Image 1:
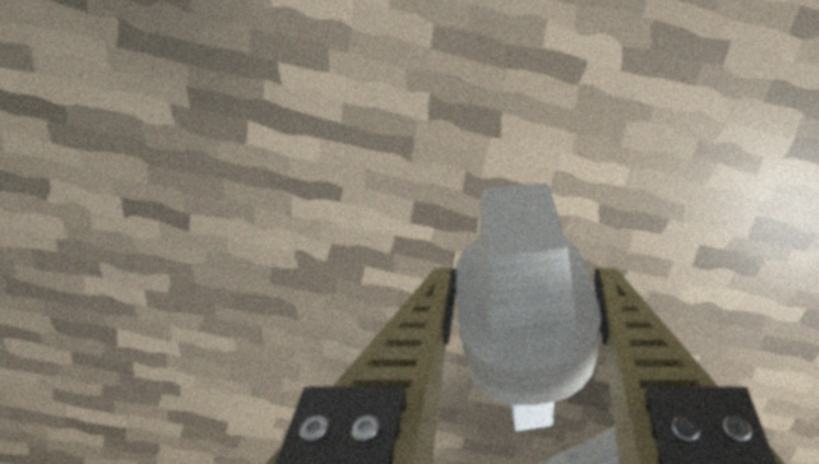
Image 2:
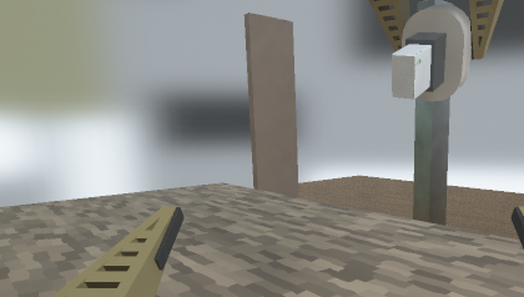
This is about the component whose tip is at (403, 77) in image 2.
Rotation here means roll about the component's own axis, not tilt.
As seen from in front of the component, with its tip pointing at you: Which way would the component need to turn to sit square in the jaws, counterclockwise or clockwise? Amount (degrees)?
8° counterclockwise
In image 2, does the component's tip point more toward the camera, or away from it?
Toward
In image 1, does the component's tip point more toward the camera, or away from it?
Away
